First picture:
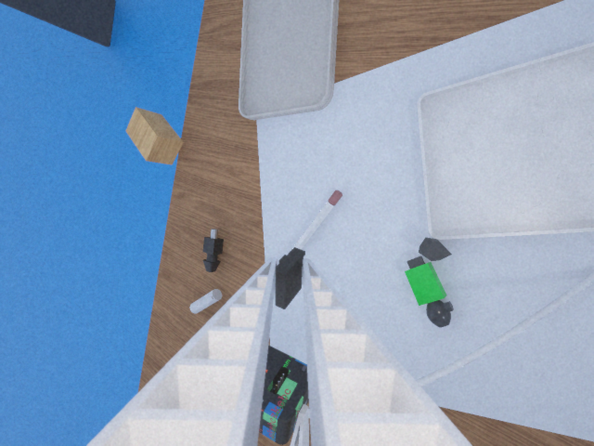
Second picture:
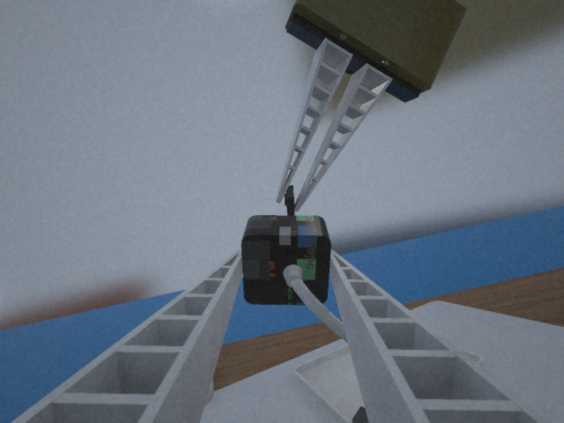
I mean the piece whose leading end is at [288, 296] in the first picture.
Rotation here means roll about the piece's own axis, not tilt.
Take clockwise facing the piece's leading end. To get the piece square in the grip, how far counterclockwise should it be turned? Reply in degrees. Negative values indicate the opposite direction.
-29
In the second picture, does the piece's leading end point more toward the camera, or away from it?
toward
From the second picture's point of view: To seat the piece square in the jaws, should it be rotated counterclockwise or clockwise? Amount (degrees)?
clockwise, 29 degrees
